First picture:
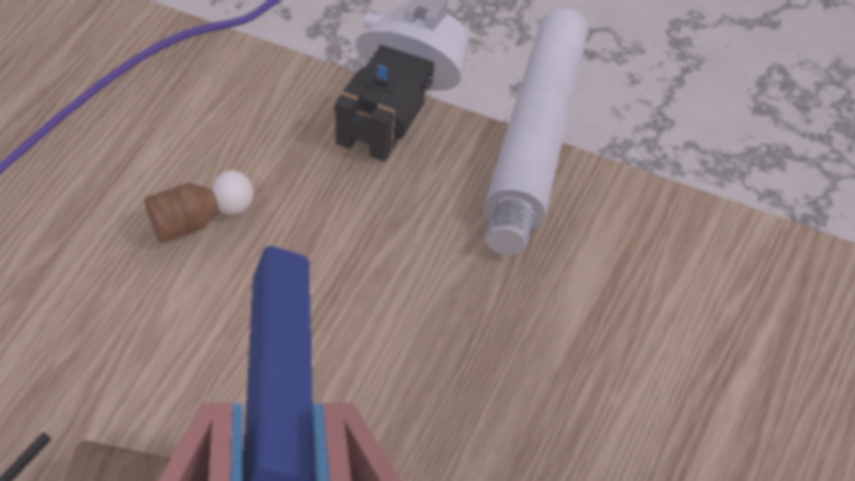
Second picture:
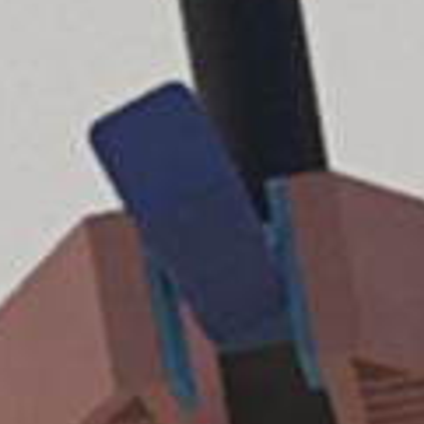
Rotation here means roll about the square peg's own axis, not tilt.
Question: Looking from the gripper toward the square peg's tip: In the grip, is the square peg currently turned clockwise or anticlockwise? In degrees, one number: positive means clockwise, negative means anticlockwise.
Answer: 18
